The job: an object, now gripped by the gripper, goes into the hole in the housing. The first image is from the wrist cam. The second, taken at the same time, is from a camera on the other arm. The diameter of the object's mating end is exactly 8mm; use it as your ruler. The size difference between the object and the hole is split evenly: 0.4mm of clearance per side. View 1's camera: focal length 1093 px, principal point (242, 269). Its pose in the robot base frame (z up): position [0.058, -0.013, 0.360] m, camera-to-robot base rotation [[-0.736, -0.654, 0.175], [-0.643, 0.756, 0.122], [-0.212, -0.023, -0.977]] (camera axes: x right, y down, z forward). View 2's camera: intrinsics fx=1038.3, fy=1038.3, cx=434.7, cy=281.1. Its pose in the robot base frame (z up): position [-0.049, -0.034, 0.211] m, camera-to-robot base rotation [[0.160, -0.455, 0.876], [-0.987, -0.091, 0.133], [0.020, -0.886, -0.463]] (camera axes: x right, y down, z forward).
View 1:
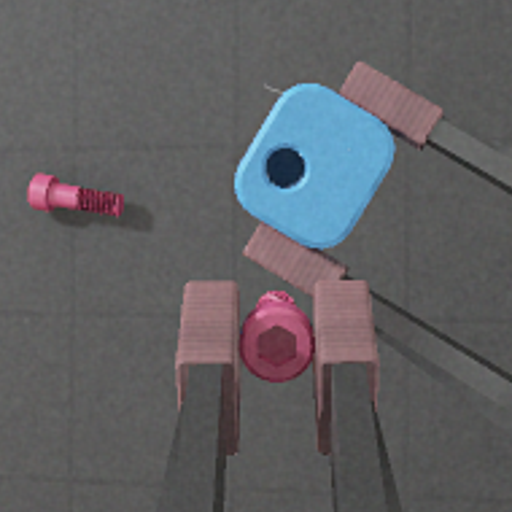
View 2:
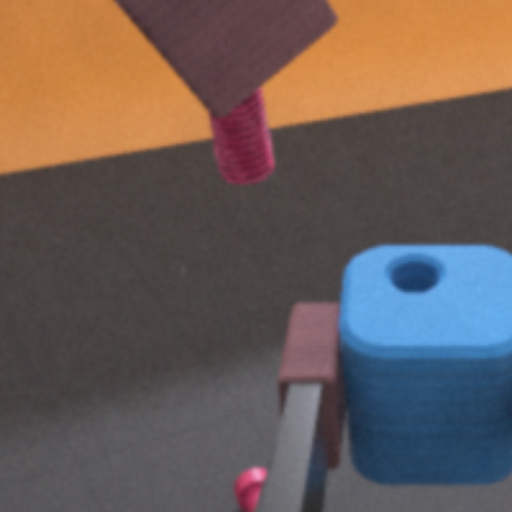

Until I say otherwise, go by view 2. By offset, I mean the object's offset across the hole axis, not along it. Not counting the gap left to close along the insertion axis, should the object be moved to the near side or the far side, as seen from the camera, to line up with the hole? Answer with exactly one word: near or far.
far
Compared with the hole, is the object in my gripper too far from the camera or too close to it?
It's too close to the camera.
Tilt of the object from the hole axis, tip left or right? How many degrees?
right, 2°
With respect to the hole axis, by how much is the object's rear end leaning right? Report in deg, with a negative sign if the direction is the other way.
-2
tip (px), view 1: (276, 310)
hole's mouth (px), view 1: (285, 168)
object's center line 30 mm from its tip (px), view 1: (277, 344)
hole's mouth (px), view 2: (415, 273)
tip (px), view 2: (247, 169)
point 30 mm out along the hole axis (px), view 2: (412, 121)
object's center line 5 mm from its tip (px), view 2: (241, 139)
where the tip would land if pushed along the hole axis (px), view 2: (268, 319)
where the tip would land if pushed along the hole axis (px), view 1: (276, 290)
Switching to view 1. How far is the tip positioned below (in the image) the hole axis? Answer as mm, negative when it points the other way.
26.2
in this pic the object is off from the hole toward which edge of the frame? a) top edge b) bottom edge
b
